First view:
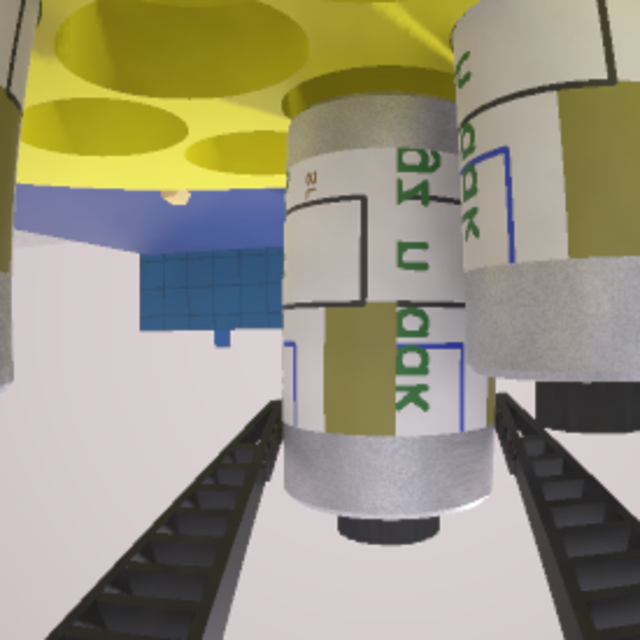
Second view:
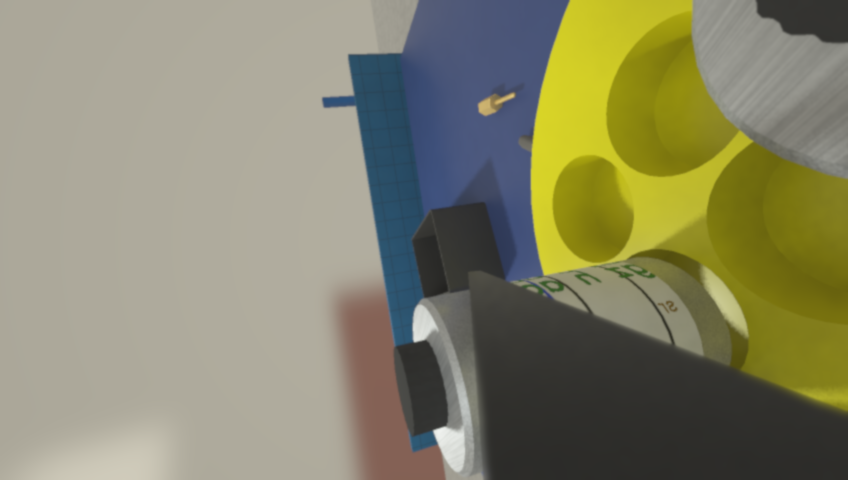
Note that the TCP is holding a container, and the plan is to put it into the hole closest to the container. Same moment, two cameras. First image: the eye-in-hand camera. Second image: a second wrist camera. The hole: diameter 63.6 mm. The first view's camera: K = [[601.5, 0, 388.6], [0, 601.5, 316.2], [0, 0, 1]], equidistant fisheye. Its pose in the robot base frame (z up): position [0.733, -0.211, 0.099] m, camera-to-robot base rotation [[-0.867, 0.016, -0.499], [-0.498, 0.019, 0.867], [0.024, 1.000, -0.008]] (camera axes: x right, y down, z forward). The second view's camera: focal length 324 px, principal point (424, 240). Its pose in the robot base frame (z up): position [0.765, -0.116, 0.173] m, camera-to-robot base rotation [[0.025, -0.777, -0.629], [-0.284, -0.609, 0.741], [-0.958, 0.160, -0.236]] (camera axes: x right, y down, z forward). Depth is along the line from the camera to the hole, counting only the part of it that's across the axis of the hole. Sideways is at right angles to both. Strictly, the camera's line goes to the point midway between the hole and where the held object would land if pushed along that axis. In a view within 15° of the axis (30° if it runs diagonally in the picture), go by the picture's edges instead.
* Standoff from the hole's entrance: 7.2 mm
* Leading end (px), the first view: (390, 127)
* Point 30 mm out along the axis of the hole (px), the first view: (386, 200)
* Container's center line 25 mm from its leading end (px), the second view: (613, 333)
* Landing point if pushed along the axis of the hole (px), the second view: (668, 318)
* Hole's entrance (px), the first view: (384, 107)
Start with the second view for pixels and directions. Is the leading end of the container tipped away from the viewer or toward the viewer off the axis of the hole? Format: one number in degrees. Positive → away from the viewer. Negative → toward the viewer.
2
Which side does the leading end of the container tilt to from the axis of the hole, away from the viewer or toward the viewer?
Away
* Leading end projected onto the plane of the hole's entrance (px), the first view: (389, 106)
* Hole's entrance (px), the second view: (666, 315)
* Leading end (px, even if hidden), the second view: (656, 322)
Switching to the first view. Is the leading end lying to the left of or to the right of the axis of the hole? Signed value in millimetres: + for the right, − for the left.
1.6
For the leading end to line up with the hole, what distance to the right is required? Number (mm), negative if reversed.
-1.6
